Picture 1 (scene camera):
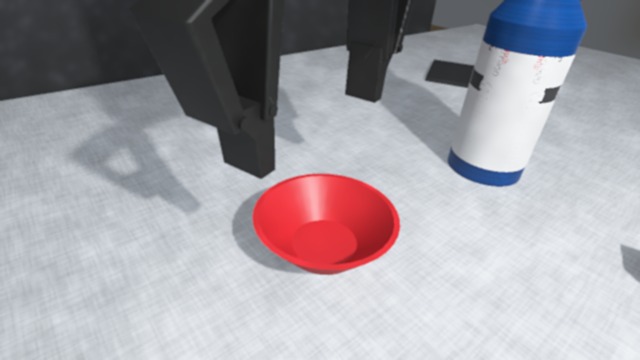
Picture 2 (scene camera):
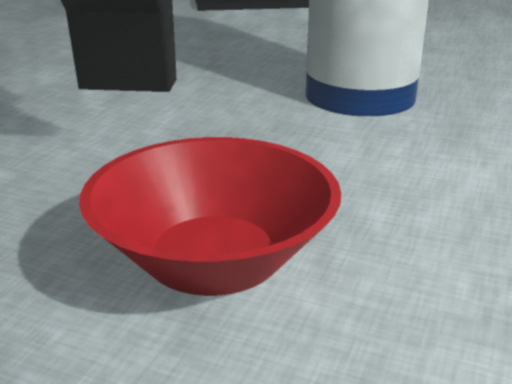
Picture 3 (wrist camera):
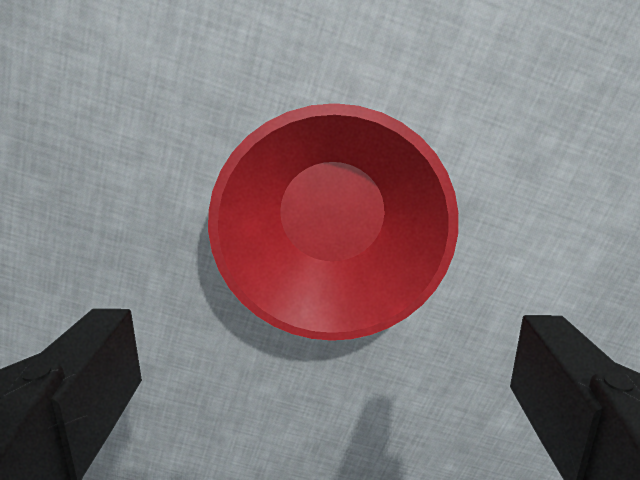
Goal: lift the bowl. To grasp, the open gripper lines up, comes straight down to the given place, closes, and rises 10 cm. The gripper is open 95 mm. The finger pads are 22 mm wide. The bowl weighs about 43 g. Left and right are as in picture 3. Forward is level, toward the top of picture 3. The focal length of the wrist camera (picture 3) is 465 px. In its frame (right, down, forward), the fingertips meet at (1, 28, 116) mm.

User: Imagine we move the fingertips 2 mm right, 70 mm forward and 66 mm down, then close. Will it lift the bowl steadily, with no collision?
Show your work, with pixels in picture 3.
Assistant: Open fingertips: (190, 51) and (478, 53)
Their height above the table: 15 mm
Way in: clear.
Between the pads: nothing. They close 4 mm to the side of it.
Answer: No

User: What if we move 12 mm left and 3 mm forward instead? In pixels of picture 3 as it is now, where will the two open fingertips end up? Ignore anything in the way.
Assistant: (86, 334) and (468, 340)

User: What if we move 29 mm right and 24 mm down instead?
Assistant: (265, 302) and (585, 306)

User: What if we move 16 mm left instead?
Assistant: (72, 346) and (449, 352)

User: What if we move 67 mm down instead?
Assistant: (203, 248) and (450, 251)

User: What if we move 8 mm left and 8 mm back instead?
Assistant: (108, 372) and (478, 378)

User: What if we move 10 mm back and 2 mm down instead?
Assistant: (145, 374) and (507, 380)

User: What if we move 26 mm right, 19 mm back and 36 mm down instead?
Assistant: (261, 334) and (544, 338)
